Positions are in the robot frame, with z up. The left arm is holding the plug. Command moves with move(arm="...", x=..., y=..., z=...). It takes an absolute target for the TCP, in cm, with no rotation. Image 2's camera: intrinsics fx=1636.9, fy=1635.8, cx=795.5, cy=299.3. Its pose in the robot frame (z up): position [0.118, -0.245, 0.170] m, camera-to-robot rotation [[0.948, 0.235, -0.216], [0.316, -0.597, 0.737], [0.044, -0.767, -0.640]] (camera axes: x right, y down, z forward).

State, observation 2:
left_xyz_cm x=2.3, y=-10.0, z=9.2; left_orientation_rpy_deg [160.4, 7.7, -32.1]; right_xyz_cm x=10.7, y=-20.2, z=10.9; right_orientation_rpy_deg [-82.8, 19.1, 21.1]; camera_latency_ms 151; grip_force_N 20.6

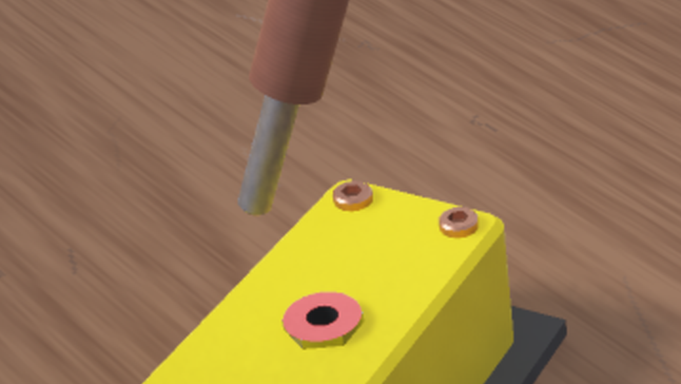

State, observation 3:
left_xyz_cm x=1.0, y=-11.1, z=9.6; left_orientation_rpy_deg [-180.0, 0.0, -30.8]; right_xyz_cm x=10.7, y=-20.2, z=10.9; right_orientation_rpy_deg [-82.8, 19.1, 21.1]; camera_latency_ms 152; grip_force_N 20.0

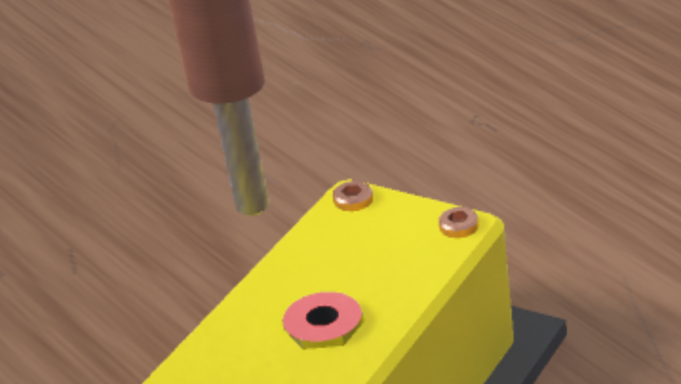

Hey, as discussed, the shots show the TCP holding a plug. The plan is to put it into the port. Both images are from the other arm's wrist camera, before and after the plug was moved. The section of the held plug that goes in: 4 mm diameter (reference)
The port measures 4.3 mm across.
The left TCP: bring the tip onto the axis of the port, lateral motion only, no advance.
move(arm="left", x=1.4, y=-10.6, z=9.6)

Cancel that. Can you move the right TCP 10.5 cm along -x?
move(arm="right", x=0.2, y=-20.2, z=10.9)
